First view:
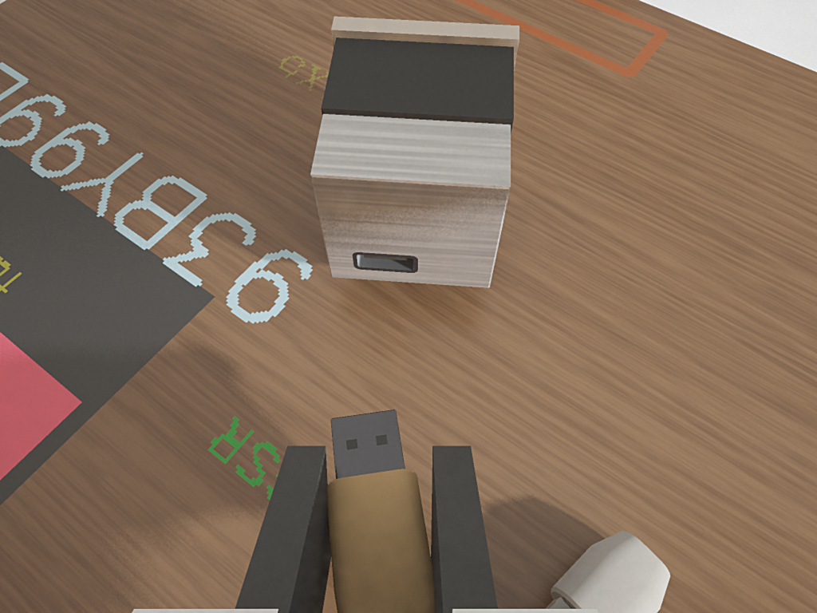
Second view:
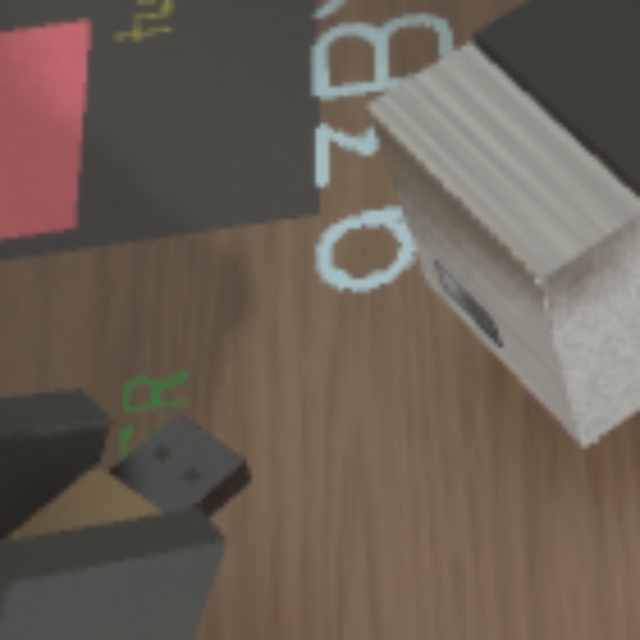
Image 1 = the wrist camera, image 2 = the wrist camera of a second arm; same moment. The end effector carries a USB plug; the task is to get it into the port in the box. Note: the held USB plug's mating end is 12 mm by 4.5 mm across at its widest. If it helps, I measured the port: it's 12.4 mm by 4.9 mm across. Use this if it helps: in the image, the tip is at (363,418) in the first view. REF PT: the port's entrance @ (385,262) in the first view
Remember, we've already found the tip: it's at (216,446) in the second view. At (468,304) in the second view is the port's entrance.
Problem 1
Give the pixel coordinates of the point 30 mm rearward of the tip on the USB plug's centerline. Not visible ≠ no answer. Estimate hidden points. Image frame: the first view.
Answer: (385,591)
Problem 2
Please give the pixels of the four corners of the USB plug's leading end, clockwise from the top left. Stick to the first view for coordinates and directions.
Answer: (330,417), (395,408), (396,419), (332,428)
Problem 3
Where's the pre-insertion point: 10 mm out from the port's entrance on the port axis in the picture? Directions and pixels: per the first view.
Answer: (380,302)
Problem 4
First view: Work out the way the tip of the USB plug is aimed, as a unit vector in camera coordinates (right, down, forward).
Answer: [-0.15, -0.80, 0.58]
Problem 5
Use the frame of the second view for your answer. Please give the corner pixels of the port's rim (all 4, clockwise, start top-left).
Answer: (438,265), (491,320), (498,343), (445,288)
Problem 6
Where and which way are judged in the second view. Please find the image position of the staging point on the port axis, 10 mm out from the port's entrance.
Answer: (405,345)
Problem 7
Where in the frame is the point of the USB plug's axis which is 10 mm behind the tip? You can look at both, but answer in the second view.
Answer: (154,498)
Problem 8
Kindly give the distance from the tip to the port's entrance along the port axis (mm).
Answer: 37.2 mm
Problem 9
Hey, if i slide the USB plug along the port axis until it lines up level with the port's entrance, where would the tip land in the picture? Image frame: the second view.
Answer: (462,286)
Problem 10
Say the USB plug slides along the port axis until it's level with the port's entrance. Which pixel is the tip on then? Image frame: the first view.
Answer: (384,252)
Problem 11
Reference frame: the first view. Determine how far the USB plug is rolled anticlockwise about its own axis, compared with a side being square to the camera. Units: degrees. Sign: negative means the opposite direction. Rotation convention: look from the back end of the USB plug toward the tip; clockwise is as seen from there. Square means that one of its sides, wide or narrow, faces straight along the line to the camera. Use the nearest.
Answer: 0
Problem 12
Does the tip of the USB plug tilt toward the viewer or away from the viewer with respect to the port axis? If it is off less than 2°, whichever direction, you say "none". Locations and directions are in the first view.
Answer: Away
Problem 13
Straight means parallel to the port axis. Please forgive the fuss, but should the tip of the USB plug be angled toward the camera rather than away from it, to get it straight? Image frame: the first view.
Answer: Yes
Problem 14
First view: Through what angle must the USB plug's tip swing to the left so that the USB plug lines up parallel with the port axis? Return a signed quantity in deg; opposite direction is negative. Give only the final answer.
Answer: -13
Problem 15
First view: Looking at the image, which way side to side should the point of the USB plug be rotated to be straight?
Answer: Right
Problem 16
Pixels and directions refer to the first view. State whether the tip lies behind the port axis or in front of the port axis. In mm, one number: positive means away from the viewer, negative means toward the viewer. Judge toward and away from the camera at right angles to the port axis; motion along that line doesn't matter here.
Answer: -3.7
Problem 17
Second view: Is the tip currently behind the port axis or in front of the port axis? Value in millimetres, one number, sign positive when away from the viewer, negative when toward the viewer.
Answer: -2.9
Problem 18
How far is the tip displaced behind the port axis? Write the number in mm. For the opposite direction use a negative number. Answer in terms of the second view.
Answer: -2.9
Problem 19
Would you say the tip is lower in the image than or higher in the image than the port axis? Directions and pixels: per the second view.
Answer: Higher
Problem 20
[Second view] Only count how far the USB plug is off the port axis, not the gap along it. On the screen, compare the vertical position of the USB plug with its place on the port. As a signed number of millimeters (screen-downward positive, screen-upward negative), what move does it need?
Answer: +2.4 mm
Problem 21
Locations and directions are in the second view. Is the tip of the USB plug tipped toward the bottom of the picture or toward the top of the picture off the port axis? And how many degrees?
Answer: Up, 7°
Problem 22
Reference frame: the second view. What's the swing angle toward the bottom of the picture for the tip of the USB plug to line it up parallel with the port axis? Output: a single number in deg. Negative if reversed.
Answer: 7
